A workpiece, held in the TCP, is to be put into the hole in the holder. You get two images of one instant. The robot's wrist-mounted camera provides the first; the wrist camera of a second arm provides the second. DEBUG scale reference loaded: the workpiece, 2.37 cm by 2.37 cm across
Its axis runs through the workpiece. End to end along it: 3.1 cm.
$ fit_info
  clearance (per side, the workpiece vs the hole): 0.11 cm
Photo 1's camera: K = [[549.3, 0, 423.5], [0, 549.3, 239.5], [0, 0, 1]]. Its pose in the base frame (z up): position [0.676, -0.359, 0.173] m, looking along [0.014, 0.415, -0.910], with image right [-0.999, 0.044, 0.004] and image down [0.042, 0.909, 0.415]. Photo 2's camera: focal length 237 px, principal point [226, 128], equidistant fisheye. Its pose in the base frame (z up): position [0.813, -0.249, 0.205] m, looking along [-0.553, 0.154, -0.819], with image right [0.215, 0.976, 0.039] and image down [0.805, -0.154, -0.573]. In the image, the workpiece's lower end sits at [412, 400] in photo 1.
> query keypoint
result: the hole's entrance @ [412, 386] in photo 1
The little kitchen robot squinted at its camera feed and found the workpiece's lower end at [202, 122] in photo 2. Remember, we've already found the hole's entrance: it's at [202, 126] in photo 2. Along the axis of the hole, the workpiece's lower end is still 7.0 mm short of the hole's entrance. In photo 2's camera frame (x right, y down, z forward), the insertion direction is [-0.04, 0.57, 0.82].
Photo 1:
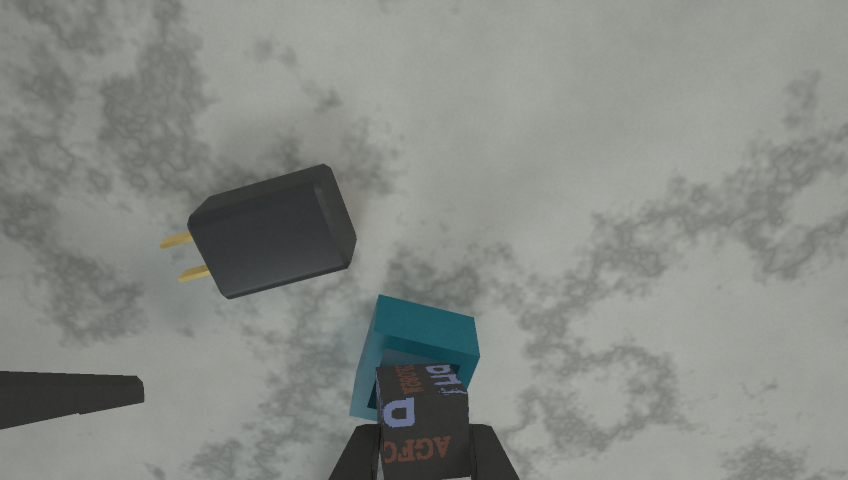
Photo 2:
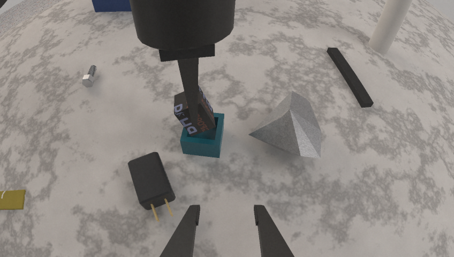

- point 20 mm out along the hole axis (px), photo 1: [411, 429]
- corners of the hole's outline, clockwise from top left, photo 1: [385, 347], [460, 365], [438, 423], [366, 407]
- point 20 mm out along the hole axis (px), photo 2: [201, 113]
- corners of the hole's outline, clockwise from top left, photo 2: [192, 114], [218, 117], [214, 139], [186, 136]
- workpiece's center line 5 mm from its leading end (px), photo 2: [199, 118]
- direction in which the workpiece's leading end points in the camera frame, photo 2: [0.35, 0.60, 0.72]
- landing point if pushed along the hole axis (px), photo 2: [202, 126]
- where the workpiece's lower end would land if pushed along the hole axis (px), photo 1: [412, 386]

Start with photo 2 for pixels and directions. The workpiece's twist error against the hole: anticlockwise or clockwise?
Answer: The twist error is anticlockwise.

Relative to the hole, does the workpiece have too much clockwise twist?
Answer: No.

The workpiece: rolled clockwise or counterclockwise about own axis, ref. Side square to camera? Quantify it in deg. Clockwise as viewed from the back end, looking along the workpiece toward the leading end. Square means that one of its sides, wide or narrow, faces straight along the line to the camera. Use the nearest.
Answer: clockwise, 20°

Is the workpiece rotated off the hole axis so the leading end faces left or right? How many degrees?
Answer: right, 22°

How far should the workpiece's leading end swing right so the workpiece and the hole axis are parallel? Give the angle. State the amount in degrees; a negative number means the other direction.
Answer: -22

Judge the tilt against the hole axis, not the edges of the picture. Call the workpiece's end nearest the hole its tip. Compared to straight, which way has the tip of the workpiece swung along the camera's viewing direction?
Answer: Toward the camera

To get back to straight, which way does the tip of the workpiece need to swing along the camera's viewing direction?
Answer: Away from the camera
